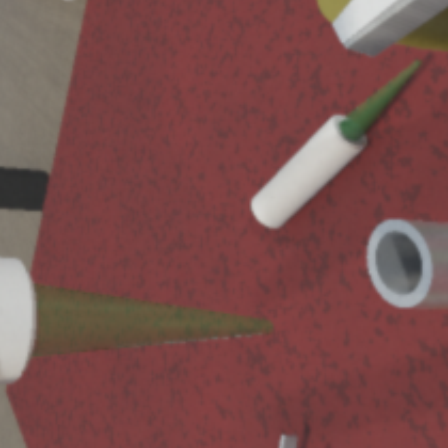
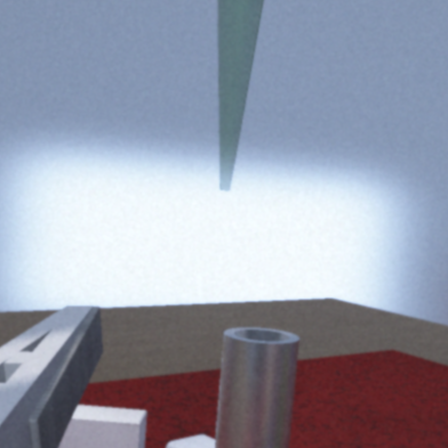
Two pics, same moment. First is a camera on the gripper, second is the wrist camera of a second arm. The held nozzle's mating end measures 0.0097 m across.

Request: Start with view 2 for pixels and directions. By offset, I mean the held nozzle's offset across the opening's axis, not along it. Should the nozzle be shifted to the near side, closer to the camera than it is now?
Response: Yes
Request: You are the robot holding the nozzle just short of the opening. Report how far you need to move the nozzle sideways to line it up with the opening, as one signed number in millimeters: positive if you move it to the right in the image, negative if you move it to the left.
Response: +9.3 mm
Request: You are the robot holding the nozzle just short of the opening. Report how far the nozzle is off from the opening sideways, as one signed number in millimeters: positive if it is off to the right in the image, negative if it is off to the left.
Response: -9.3 mm
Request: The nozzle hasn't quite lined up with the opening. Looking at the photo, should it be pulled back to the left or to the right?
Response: It should be pulled back to the right.
